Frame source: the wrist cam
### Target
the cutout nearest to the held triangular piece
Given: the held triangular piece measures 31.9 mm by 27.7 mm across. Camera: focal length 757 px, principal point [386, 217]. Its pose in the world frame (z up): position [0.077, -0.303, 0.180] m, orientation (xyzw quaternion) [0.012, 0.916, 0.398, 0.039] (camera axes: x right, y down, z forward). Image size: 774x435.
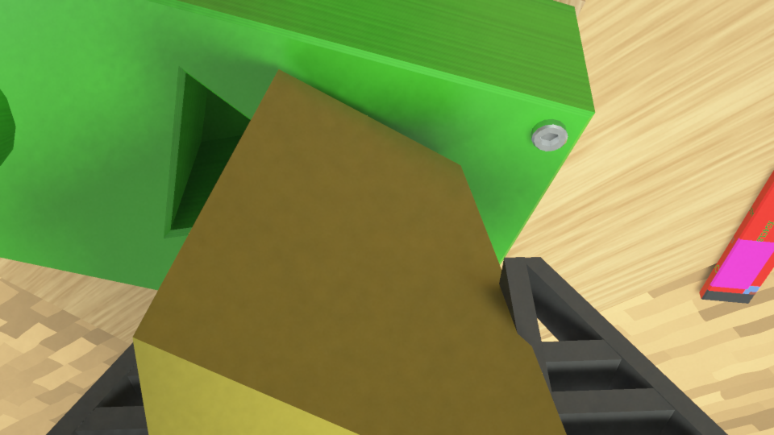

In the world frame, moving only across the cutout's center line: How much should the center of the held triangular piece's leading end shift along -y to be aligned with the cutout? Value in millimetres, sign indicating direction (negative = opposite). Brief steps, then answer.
Move right ≈ -16.5 mm, along [-0.96, 0.29, 0.00]
Move to the far side ≈ 15.8 mm, along [0.29, 0.96, 0.00]
y: -16.5 × 0.29 + 15.8 × 0.96 = 10.4 mm
Answer: -10.4

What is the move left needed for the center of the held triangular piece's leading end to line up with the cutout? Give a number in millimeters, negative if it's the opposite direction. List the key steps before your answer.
Tip at [344, 168], cutout at [240, 178]
Gap along the axis ≈ 8.1 mm
Pushed straight in, it lands at [349, 134]
Its miss has a component of 97.3 px right
Scale that way ≈ 5.88 px/mm
Offset = 97.3 / 5.88 = 16.5 mm
Answer: 16.5

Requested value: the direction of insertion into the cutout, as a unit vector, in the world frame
[0.00, 0.00, -1.00]

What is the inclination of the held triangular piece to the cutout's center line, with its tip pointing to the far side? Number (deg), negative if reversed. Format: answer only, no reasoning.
26

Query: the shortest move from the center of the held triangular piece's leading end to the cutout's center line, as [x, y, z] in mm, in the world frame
[20.4, 10.2, 0.0]

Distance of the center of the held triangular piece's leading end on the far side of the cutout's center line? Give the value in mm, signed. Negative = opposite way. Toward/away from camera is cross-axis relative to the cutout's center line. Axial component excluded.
-15.8

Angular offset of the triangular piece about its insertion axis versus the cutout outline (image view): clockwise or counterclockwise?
counterclockwise

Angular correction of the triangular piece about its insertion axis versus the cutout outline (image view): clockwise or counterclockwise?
clockwise
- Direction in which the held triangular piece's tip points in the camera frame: [-0.03, -0.37, 0.93]
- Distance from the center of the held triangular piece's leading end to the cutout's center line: 22.9 mm
